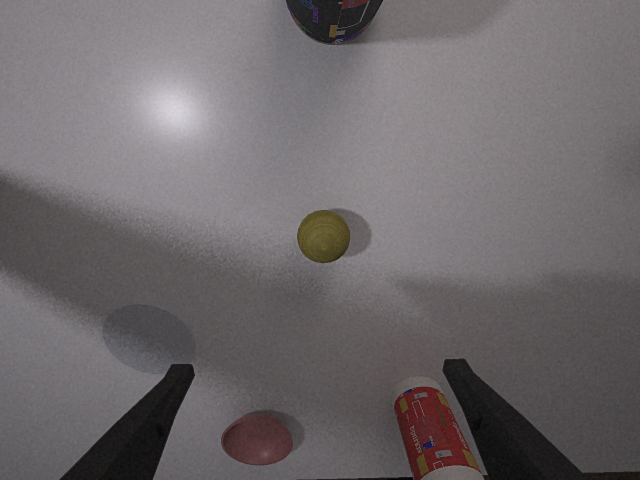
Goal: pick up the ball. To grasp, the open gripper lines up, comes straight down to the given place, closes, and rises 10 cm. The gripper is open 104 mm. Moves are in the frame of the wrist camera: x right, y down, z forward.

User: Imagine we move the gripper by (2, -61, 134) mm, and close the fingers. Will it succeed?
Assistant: Yes
